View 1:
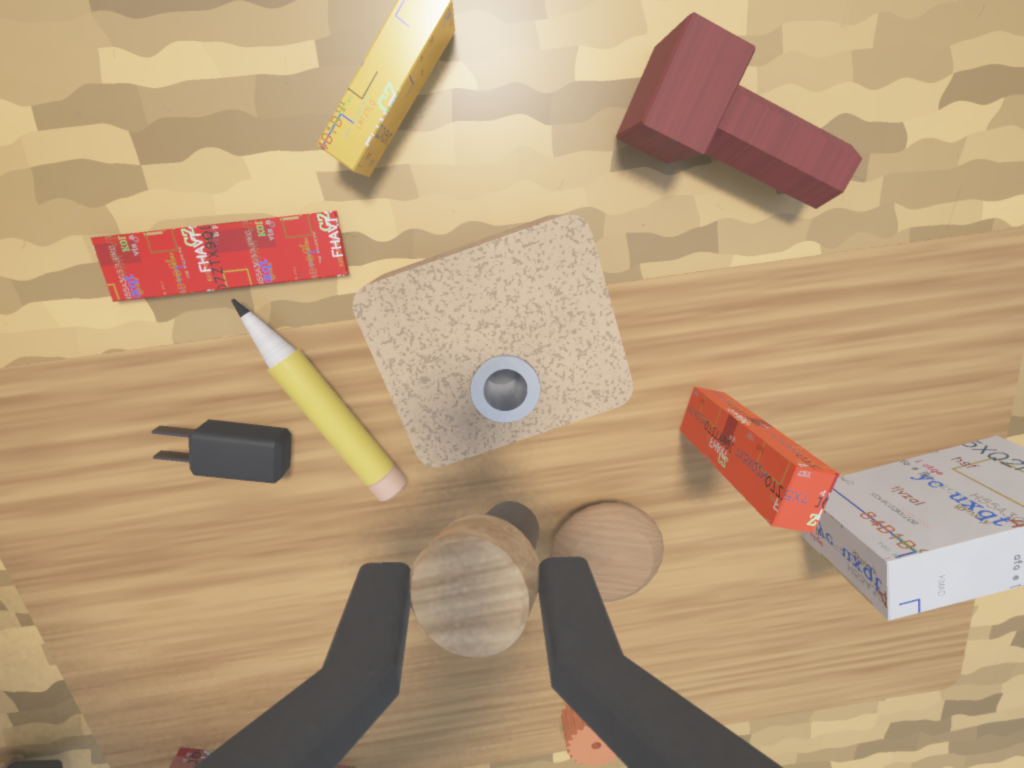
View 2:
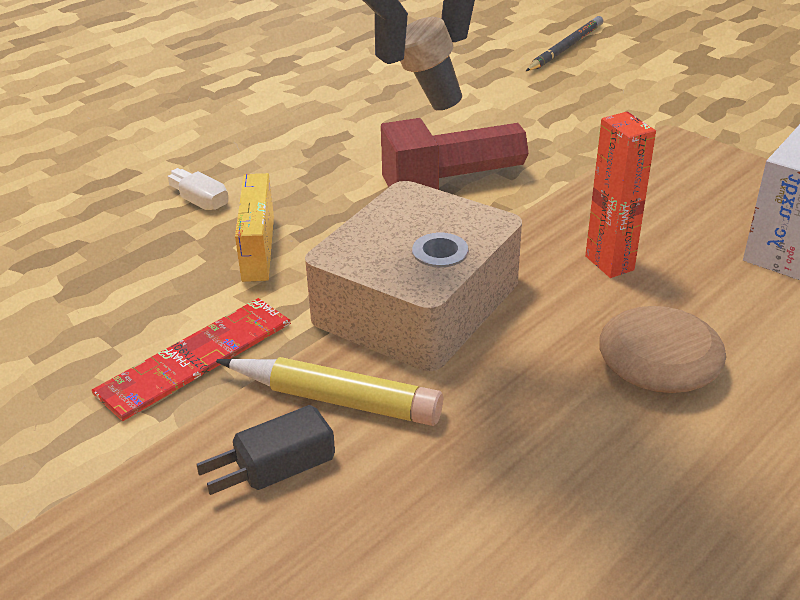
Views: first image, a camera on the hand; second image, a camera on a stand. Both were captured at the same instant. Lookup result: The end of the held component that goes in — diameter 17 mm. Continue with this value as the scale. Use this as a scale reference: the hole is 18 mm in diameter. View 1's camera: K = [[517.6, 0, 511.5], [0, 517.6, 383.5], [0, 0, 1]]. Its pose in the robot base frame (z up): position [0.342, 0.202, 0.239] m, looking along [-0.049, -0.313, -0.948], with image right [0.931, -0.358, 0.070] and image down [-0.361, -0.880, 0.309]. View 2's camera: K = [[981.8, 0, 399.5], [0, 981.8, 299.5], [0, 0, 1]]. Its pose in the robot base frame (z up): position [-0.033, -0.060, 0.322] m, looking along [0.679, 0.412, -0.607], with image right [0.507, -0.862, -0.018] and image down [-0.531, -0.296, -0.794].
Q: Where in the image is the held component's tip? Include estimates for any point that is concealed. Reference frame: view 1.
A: (511, 528)

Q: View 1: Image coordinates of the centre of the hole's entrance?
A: (505, 390)

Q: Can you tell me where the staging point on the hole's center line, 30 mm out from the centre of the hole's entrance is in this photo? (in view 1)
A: (510, 417)

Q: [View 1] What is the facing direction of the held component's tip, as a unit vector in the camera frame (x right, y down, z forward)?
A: [0.24, -0.09, 0.97]

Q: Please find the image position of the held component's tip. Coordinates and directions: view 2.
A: (447, 101)

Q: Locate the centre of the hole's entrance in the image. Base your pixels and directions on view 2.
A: (440, 247)

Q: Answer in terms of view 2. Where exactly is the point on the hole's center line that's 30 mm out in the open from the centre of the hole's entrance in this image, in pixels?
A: (440, 196)

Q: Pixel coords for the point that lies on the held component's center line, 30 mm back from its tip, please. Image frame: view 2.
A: (422, 42)

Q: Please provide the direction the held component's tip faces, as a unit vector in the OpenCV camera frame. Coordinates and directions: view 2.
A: [0.39, 0.72, 0.58]

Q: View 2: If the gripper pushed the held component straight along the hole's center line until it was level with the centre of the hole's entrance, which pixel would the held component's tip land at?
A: (445, 257)

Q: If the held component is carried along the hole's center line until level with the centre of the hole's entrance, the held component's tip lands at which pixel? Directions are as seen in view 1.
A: (497, 409)

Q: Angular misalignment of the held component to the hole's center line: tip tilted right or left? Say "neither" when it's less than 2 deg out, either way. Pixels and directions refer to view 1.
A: right

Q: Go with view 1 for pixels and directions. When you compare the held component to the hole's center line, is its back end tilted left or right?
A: left

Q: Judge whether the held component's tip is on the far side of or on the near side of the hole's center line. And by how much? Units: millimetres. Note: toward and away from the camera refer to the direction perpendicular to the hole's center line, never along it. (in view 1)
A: far side, 7 mm

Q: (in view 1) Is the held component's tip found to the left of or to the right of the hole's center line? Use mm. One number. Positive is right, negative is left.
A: -4

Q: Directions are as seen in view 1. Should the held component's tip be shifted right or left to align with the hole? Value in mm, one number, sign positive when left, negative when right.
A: -4

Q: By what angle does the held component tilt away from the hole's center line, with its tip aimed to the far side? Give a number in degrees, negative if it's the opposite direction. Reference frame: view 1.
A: 15

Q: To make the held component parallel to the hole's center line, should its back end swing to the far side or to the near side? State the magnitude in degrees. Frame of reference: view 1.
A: far side, 15 deg

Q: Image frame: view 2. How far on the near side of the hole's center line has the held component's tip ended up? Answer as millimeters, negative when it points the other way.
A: 8

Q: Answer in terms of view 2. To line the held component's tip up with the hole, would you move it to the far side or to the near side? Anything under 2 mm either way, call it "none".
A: far side

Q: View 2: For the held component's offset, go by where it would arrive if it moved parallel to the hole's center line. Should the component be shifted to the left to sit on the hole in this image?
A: Yes

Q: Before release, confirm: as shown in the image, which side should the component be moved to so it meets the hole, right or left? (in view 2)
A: Left
